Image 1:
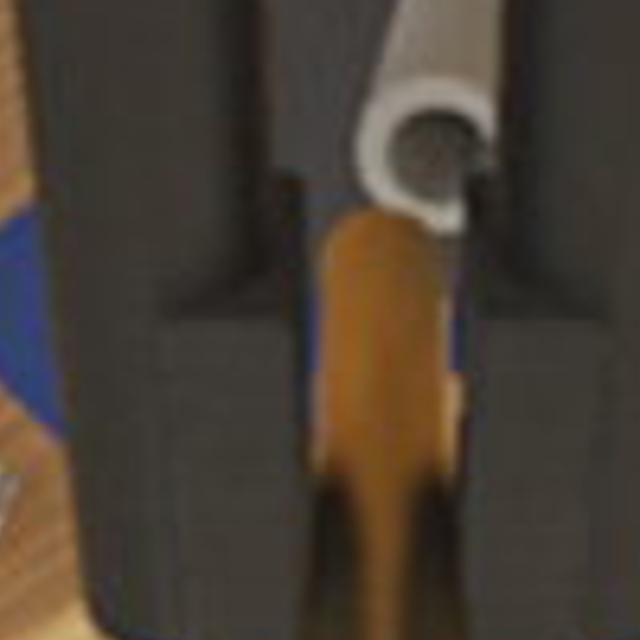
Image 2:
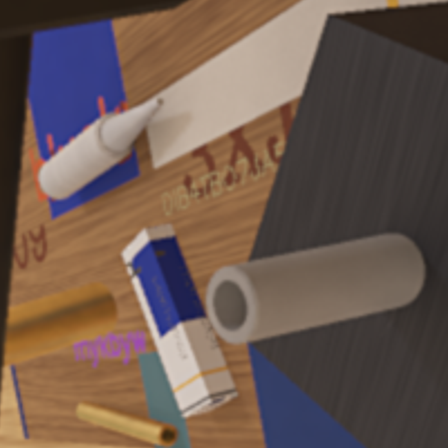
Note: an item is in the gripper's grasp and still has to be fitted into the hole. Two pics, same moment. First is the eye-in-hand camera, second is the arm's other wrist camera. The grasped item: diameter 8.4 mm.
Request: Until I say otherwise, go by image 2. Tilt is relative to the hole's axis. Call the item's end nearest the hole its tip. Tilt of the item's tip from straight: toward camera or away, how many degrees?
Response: Away, 5.5°
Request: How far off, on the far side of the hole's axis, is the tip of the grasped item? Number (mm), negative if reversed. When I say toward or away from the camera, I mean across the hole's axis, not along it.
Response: -1.7
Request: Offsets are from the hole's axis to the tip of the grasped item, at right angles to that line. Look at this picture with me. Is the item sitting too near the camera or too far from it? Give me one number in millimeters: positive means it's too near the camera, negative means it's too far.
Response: +1.7 mm
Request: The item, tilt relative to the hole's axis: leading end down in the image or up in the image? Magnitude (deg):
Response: 4.9° up
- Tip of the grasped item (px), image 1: (384, 261)
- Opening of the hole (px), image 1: (439, 157)
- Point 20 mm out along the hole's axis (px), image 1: (409, 281)
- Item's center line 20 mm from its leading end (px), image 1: (384, 421)
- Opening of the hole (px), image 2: (229, 305)
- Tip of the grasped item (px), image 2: (100, 307)
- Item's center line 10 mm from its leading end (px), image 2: (48, 324)
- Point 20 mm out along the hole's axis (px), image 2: (126, 328)
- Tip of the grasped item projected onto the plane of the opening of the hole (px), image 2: (231, 280)
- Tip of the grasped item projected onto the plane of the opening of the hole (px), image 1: (424, 106)
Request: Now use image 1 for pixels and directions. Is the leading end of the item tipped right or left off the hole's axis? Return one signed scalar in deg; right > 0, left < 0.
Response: -7.3
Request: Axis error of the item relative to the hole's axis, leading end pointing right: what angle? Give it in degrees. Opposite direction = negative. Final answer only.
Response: -7.3
